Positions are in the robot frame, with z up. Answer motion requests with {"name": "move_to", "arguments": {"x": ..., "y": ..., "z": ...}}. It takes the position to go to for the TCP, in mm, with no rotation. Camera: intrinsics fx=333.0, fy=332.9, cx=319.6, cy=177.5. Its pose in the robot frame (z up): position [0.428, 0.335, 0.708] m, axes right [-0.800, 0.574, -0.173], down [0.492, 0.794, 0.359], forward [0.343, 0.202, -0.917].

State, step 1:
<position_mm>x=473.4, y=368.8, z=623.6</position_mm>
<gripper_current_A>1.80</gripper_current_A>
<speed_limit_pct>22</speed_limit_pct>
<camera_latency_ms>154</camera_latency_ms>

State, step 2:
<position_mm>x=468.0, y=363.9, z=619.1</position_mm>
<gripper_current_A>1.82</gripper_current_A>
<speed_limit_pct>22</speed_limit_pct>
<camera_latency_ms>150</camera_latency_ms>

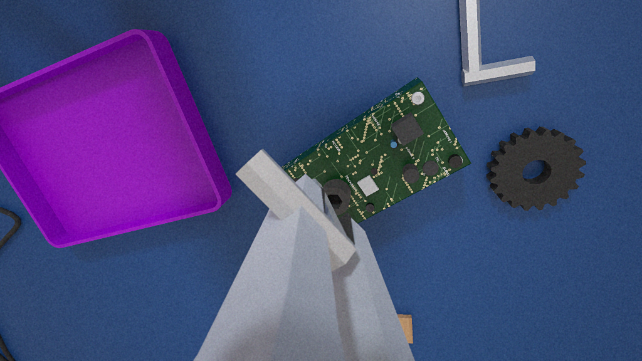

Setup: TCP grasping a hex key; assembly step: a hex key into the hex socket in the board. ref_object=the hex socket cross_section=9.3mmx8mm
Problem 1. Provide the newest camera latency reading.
150 ms
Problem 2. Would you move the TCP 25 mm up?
{"name": "move_to", "arguments": {"x": 468.0, "y": 363.9, "z": 644.1}}
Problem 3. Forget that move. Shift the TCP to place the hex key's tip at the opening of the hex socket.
{"name": "move_to", "arguments": {"x": 468.6, "y": 379.2, "z": 606.3}}
